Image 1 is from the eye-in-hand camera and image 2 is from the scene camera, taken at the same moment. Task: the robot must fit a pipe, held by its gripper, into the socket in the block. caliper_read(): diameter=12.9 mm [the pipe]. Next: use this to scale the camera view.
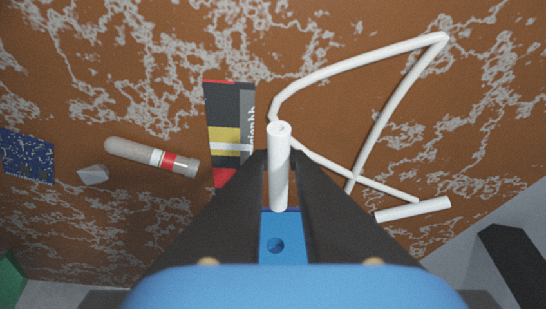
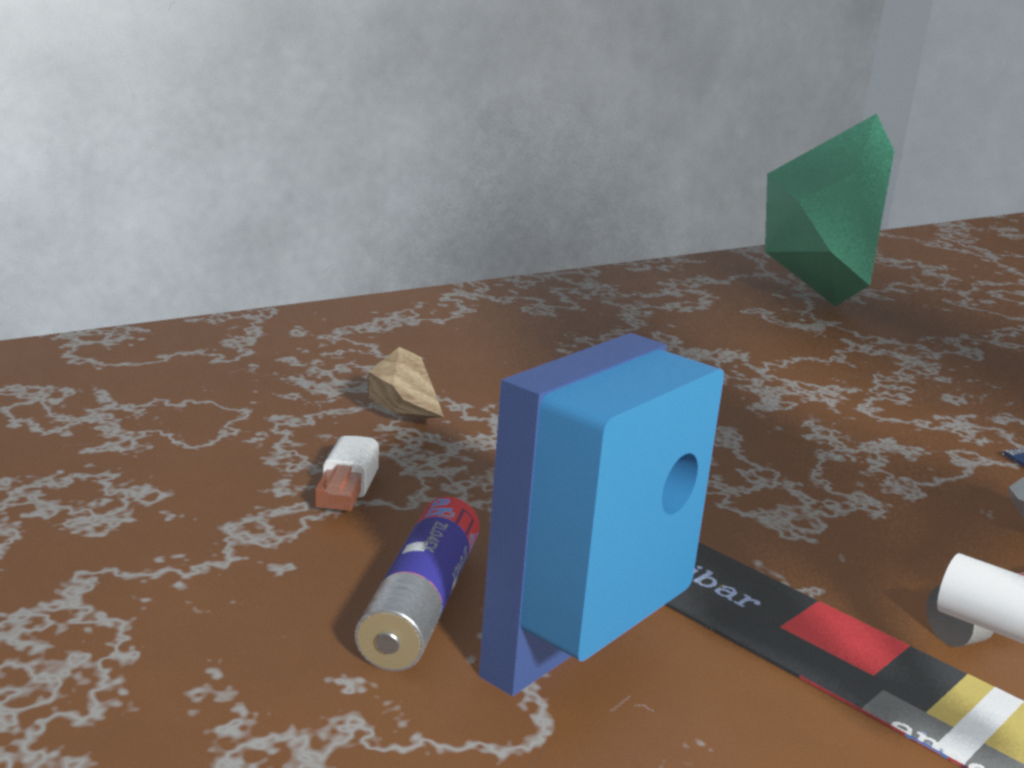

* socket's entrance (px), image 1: (275, 245)
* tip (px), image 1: (278, 204)
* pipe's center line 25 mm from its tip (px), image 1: (278, 183)
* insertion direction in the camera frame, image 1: [0.00, 0.71, 0.71]
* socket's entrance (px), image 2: (680, 483)
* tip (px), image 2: (949, 582)
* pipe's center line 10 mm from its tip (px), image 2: (997, 600)
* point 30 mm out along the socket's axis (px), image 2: (789, 527)
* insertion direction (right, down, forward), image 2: [-0.76, -0.29, 0.58]
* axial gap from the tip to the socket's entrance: 67.8 mm
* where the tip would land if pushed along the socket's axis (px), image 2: (678, 474)
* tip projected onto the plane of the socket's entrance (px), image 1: (277, 248)

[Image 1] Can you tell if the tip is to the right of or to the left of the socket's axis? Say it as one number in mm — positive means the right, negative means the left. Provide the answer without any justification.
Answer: 1.5

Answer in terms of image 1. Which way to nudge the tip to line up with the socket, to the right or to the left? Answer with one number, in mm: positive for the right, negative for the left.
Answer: -1.5

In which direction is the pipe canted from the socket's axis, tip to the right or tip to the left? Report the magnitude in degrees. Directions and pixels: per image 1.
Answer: 1 degree right

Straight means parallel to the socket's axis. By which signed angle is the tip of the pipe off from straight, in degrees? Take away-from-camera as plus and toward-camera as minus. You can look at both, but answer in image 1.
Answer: +2°

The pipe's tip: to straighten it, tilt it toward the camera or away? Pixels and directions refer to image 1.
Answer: Toward, by 2°.

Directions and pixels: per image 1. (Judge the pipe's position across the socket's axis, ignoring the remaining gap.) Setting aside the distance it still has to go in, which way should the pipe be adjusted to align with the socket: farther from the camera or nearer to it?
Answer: Farther

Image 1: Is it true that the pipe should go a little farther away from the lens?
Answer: Yes

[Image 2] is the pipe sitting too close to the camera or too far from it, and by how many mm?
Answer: too close to the camera, 2.8 mm

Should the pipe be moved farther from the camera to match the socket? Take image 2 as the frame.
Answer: Yes
